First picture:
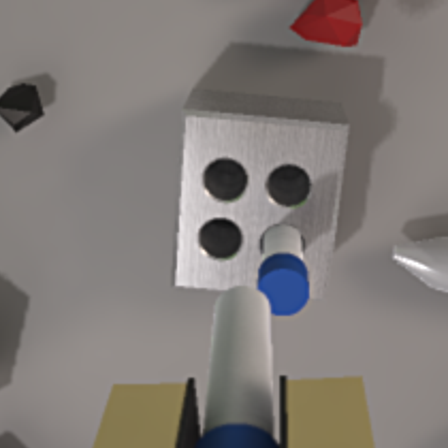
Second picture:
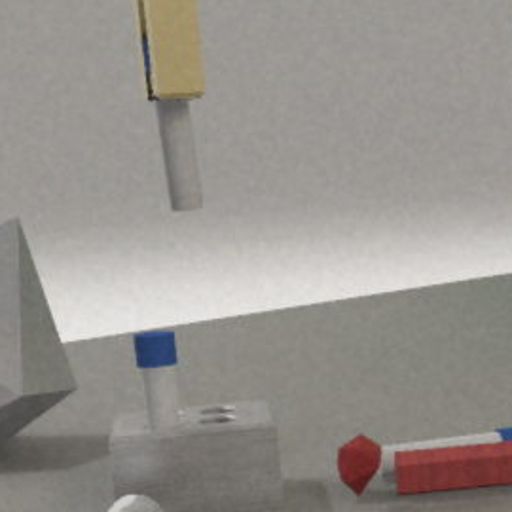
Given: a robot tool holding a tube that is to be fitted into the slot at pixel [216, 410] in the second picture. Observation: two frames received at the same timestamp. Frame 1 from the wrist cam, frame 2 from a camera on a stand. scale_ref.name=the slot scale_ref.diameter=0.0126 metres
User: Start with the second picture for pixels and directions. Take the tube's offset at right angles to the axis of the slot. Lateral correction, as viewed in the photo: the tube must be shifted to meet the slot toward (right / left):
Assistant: Right

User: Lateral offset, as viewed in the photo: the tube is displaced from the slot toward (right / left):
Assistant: Left

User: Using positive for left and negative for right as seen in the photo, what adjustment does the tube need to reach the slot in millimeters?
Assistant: -3 mm

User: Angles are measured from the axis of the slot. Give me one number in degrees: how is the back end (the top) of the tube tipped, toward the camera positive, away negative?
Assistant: +2°

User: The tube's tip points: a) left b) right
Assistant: b

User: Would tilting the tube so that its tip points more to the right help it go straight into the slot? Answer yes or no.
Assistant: no

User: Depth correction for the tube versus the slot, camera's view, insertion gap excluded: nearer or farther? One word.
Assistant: farther
